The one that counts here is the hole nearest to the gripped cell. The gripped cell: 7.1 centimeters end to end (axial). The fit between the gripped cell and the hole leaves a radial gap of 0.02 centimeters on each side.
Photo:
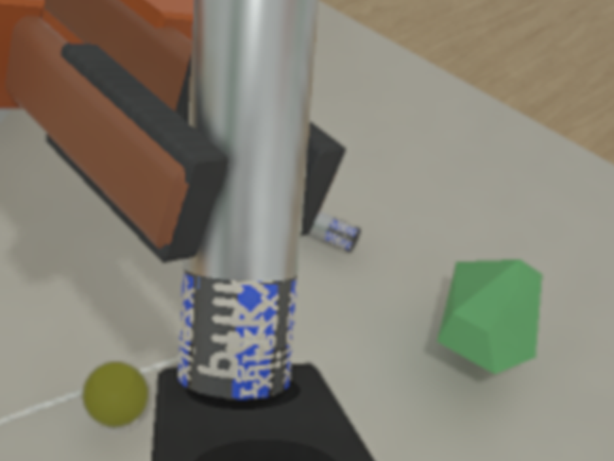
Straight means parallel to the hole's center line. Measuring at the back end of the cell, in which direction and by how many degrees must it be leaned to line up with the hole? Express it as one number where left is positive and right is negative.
+4°
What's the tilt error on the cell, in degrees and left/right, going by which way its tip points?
4° left
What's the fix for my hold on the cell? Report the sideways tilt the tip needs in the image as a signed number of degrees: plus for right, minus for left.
4°
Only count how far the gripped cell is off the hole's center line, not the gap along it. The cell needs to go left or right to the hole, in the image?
Right
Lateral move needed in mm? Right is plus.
1.8 mm
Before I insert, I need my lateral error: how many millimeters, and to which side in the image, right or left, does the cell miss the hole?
1.8 mm, left
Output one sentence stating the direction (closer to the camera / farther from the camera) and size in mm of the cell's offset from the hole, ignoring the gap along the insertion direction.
The cell is 2.0 mm farther from the camera.
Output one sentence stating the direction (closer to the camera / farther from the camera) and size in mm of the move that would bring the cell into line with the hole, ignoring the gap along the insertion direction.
Move it 2.0 mm closer to the camera.
